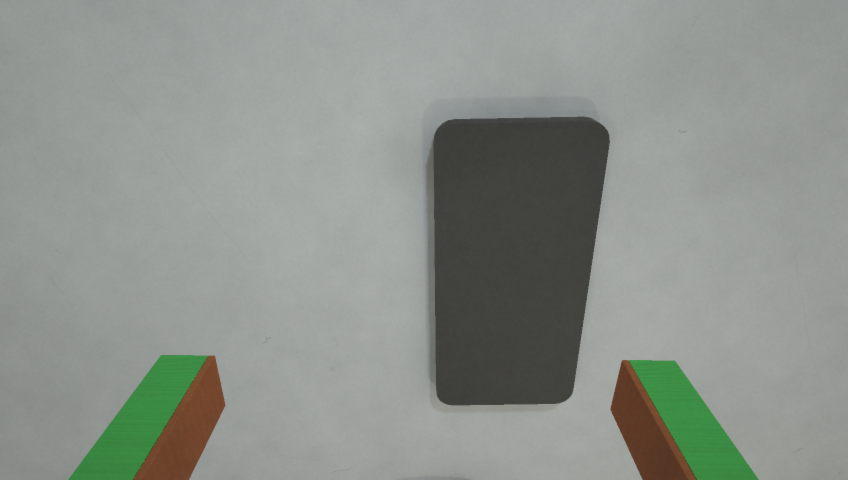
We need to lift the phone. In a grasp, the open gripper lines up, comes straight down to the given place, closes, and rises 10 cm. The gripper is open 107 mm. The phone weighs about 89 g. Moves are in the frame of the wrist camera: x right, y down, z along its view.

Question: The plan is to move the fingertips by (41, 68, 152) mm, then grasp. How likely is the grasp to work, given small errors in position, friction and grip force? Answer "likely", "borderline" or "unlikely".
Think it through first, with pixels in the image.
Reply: Open fingertips: (399, 422) and (583, 424)
Their height above the table: 6 mm
Way in: clear.
Between the pads: nothing. They close 8 mm to the side of it.
Answer: unlikely
